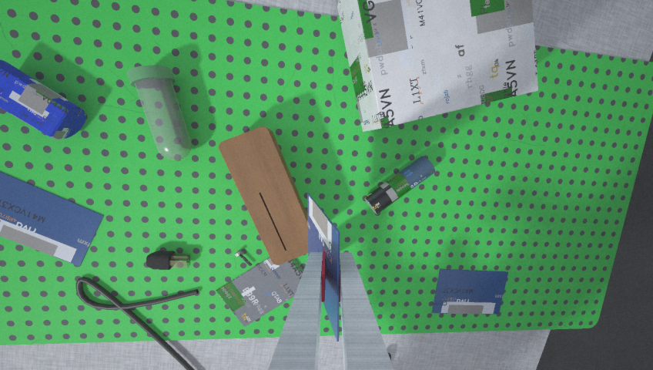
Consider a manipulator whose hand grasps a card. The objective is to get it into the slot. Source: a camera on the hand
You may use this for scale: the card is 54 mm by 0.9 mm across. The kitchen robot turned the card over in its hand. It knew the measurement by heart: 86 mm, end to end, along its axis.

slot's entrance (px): (273, 222)
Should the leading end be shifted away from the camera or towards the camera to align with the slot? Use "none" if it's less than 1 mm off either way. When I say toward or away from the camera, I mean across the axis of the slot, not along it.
away
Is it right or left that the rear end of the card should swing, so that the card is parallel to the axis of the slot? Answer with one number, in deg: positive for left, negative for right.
6
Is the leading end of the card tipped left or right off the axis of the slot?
left
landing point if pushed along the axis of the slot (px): (307, 219)
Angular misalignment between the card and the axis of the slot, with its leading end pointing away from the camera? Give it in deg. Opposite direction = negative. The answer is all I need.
0
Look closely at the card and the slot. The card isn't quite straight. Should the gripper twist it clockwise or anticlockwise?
anticlockwise
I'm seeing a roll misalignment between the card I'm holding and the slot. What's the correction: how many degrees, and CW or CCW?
21° CCW
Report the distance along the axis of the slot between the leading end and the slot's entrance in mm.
Unclear at this size: probably 14 to 38 mm. A closer look would help.
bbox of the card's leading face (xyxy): [307, 194, 309, 259]
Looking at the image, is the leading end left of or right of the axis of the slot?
right
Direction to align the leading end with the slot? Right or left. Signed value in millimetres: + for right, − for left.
-28
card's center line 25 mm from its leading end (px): (314, 239)
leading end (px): (308, 228)
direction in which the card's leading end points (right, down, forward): [-0.24, -0.18, 0.95]
